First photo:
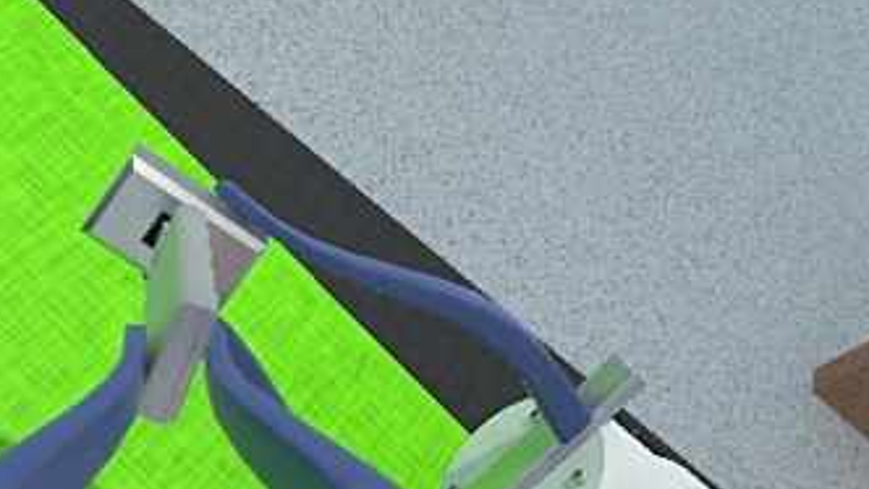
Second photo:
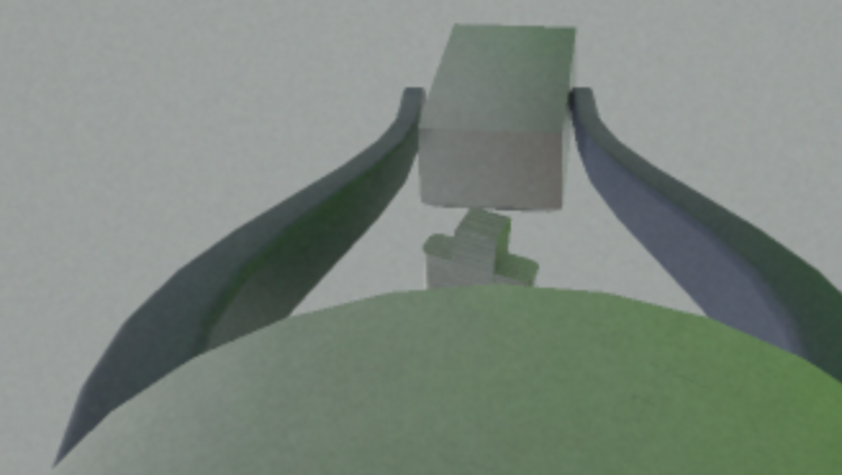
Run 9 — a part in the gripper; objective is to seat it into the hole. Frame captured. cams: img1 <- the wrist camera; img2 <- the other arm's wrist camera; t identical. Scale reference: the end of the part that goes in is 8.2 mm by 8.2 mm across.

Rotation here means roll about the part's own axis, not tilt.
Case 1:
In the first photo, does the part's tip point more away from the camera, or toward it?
Away
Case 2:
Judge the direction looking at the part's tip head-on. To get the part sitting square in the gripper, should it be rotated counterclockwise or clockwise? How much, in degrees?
22° clockwise
